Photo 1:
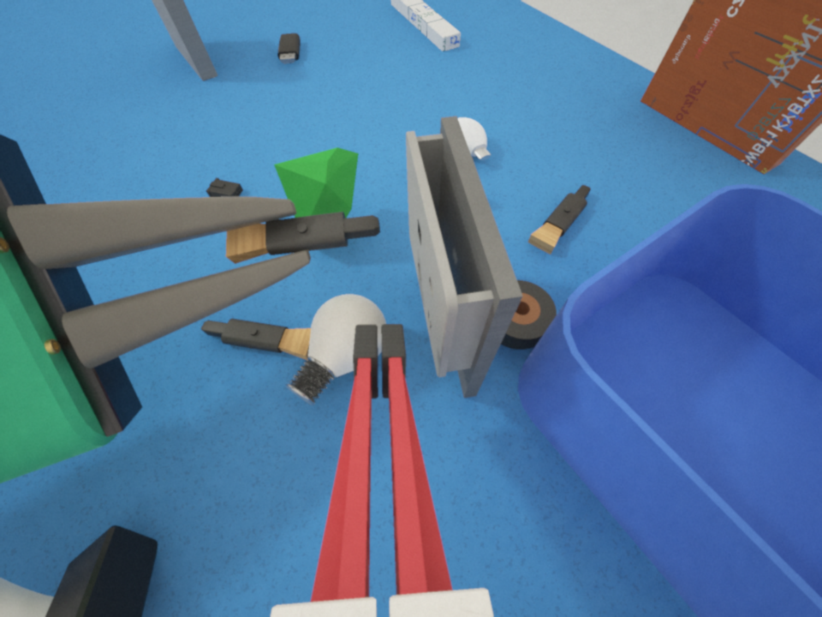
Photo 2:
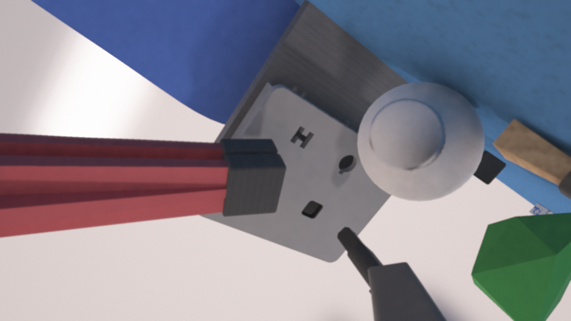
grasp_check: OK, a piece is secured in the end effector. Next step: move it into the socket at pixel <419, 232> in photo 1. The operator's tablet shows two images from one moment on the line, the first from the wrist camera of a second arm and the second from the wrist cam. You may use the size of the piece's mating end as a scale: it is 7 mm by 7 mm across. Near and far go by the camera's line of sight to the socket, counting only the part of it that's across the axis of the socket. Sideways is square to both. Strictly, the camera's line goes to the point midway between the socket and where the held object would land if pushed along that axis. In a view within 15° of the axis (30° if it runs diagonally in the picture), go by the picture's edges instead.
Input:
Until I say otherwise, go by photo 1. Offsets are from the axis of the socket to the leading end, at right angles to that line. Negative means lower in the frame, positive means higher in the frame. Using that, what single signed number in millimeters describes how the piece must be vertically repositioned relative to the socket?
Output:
-5.0 mm
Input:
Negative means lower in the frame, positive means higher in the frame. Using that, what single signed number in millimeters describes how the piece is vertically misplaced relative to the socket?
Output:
+5.0 mm
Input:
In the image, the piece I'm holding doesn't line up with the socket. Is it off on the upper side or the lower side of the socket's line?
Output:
upper
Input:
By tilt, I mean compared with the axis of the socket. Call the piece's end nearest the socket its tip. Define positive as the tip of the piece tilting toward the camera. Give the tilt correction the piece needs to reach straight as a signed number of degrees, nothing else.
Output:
-3
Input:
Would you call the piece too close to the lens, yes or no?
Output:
No
